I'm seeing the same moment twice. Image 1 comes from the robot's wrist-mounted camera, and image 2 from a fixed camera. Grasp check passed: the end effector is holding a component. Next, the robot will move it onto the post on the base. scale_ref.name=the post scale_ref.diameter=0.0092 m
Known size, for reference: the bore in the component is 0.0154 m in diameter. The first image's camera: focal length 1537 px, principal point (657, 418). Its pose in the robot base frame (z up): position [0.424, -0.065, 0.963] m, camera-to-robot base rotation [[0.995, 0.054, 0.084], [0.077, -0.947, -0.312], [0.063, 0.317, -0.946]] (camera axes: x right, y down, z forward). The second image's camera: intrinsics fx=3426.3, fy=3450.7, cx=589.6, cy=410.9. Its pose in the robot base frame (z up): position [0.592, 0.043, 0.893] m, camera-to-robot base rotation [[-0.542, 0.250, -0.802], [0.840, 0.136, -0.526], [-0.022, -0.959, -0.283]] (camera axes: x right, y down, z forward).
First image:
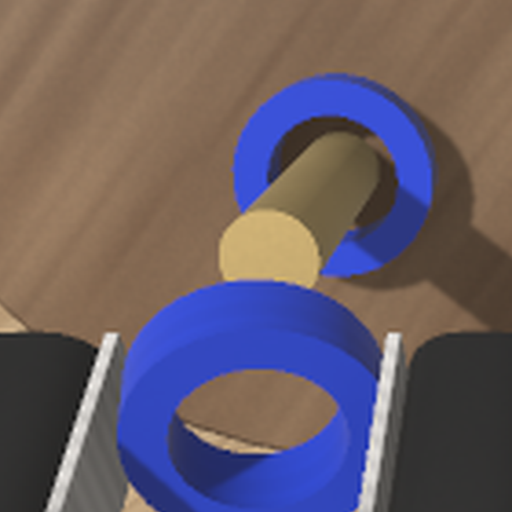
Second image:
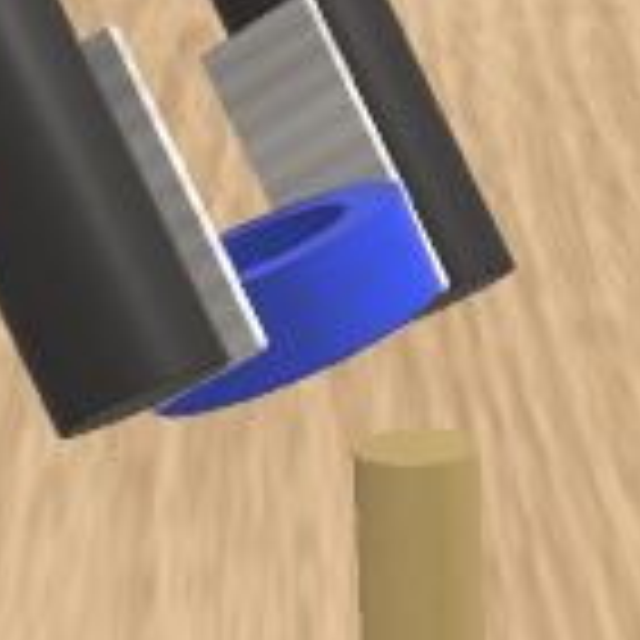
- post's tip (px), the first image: (269, 259)
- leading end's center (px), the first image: (257, 387)
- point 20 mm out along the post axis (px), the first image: (225, 313)
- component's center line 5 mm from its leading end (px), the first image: (258, 420)
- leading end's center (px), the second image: (296, 346)
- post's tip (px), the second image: (416, 446)
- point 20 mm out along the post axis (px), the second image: (405, 176)
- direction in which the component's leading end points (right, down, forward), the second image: [0.38, 0.89, 0.25]
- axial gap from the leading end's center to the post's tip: 6.1 mm
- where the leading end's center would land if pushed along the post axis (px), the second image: (300, 426)
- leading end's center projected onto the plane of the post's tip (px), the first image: (269, 368)

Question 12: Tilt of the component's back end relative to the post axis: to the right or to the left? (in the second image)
left

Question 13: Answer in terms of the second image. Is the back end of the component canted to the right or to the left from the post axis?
left

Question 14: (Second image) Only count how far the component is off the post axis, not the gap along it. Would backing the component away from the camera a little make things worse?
Yes

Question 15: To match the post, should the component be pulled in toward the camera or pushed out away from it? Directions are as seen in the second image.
Pulled in
